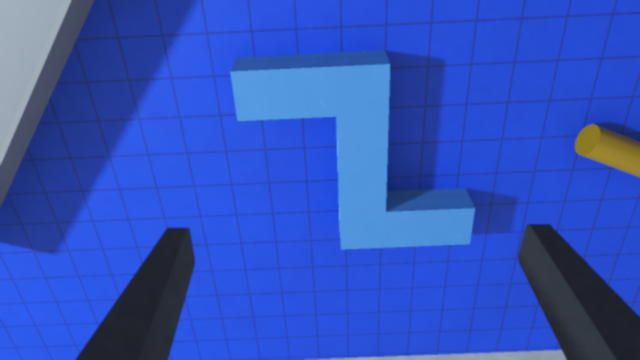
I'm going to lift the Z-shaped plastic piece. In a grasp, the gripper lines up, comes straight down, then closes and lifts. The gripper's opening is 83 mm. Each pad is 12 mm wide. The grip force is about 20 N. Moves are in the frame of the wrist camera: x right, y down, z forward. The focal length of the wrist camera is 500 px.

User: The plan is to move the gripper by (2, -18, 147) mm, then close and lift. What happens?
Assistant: The fingers miss it, and close on air.
